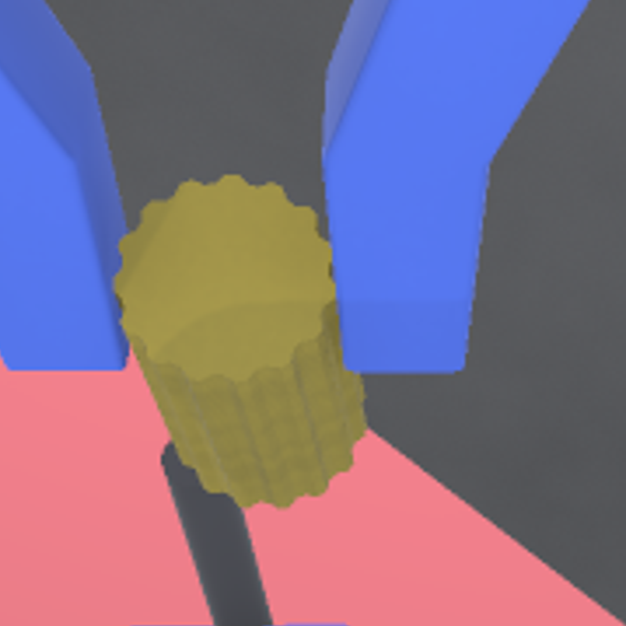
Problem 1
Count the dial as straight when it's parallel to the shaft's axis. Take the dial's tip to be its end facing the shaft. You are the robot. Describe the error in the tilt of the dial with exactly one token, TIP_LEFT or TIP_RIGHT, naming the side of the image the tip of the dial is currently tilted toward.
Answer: TIP_RIGHT
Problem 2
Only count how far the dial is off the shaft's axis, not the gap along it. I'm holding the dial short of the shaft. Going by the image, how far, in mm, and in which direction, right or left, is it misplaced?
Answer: 7 mm, right
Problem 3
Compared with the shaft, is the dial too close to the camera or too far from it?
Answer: Too close
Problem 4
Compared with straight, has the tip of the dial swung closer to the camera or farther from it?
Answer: farther
